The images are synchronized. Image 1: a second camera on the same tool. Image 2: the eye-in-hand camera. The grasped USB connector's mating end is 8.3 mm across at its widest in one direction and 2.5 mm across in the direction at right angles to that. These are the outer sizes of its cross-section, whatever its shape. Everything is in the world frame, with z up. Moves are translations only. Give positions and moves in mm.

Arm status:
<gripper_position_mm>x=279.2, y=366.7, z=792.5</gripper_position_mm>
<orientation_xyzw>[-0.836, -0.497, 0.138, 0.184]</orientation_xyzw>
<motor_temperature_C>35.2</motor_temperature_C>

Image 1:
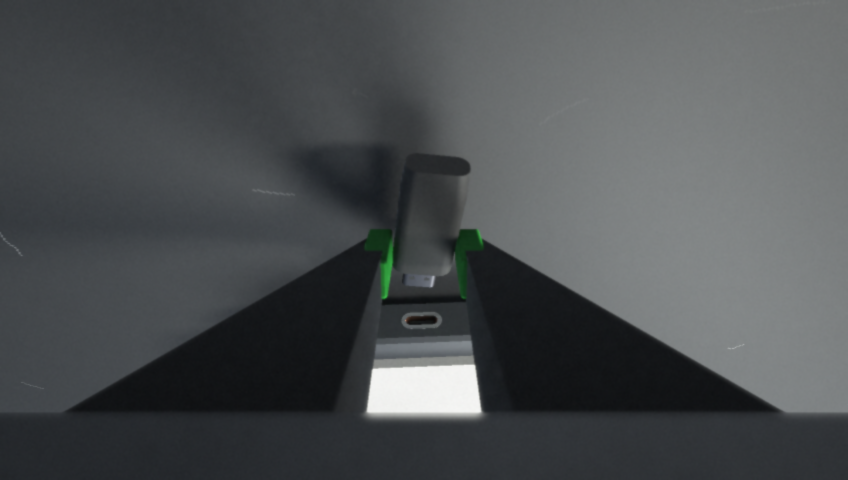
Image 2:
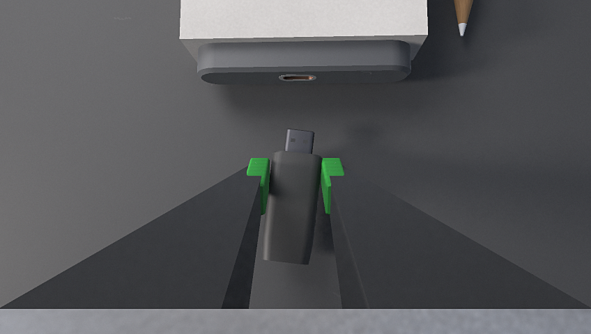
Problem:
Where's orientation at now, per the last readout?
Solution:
[-0.836, -0.497, 0.138, 0.184]

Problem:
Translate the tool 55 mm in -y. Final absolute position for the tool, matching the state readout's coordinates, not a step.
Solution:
x=279.2, y=311.7, z=792.5
